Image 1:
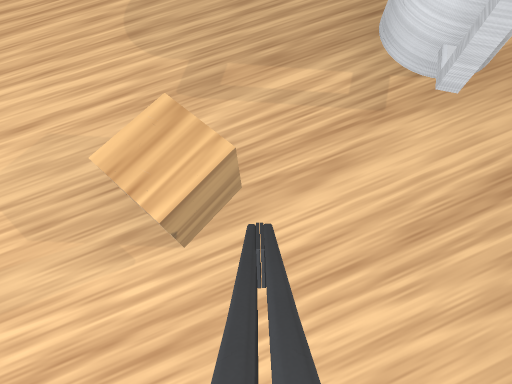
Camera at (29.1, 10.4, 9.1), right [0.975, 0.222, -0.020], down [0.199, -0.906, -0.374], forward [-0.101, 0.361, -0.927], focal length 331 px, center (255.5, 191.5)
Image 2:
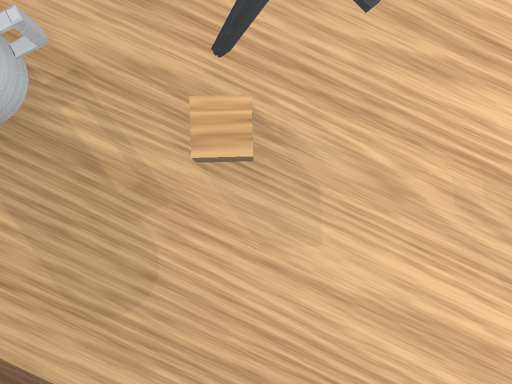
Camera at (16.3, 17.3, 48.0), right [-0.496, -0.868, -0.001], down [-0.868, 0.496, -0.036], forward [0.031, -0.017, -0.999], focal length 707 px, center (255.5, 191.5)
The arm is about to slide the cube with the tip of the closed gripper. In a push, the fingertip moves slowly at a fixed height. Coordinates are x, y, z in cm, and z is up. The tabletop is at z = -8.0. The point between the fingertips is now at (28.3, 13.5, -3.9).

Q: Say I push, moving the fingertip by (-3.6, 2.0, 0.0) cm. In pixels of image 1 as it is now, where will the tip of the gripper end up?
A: (188, 177)

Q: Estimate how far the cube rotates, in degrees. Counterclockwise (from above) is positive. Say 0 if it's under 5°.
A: 0
